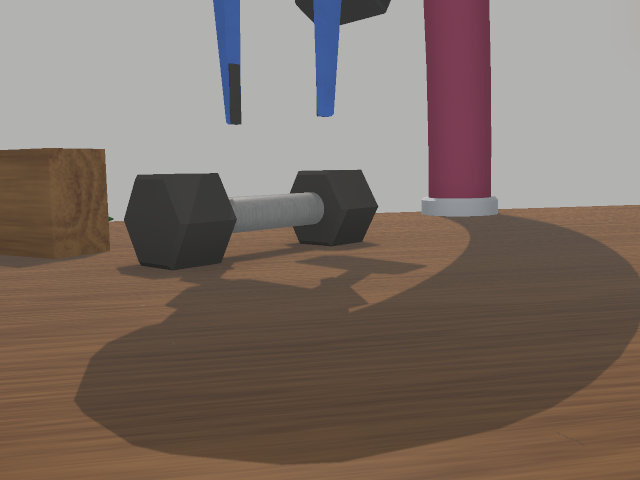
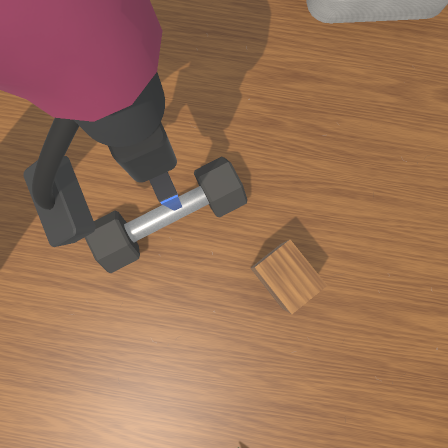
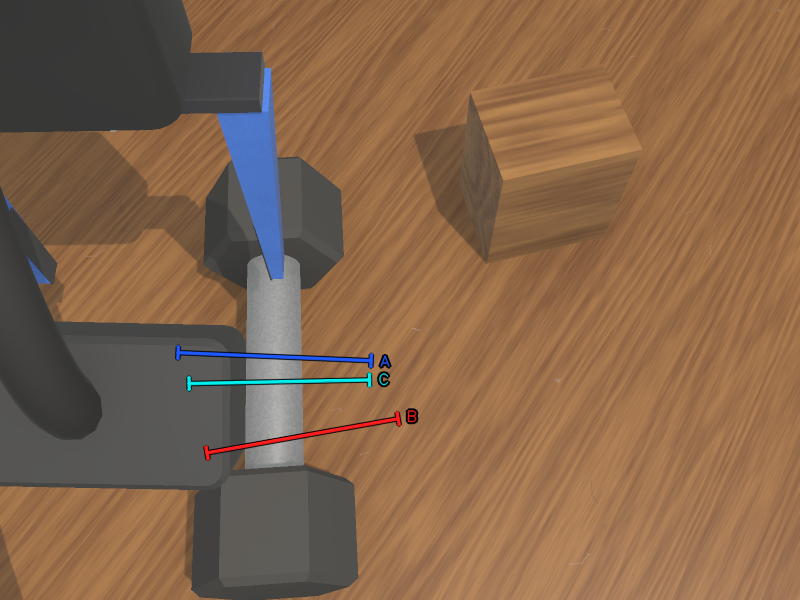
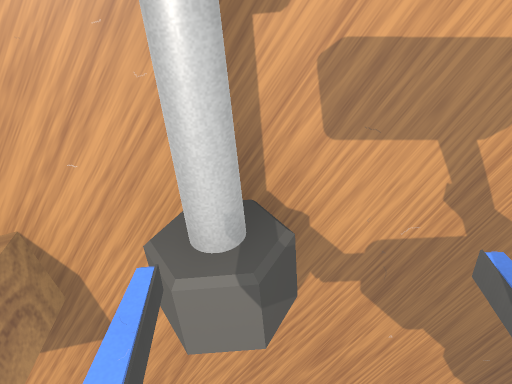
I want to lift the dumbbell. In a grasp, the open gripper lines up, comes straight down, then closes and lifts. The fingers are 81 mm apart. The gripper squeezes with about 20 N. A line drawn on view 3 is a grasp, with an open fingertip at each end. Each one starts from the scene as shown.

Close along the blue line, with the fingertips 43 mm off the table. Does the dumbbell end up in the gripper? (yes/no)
no

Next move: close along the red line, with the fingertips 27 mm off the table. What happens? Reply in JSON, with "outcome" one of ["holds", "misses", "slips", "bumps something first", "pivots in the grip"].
{"outcome": "pivots in the grip"}
